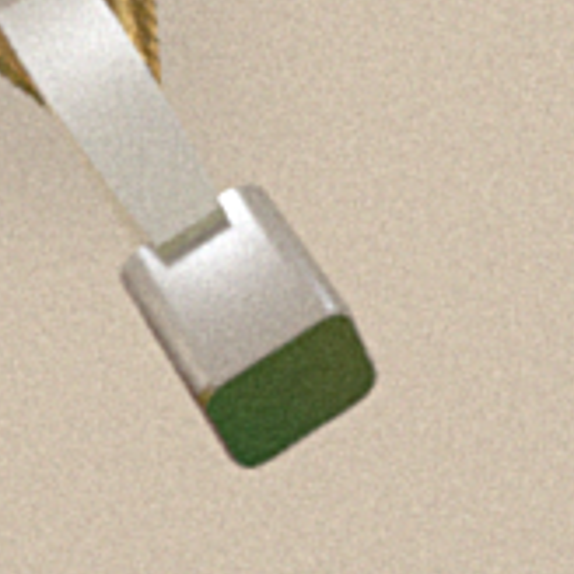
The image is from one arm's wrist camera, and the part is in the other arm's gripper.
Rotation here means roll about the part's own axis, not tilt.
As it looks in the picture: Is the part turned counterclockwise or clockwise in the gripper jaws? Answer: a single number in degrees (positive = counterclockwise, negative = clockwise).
-7
